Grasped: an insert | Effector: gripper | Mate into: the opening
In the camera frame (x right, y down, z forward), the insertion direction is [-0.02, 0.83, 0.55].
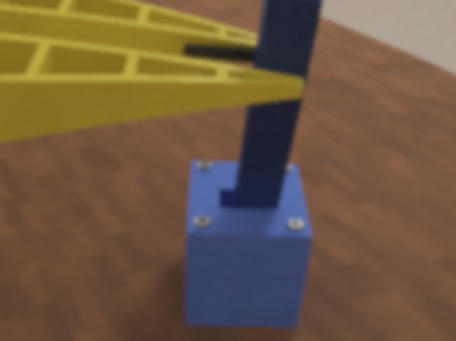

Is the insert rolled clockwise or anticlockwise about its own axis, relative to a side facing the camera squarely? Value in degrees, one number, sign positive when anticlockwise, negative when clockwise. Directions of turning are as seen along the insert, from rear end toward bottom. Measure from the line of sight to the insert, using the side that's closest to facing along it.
10
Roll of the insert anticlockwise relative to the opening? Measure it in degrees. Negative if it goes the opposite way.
0
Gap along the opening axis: 1 mm
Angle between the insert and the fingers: 90 degrees
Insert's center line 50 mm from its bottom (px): (276, 87)
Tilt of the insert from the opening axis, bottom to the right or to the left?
Left
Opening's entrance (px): (243, 198)
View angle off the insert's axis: 47 degrees
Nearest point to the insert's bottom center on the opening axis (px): (243, 195)
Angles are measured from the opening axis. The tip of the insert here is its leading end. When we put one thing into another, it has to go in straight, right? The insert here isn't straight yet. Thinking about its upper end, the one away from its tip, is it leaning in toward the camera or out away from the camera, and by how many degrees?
In toward the camera, 10 degrees.
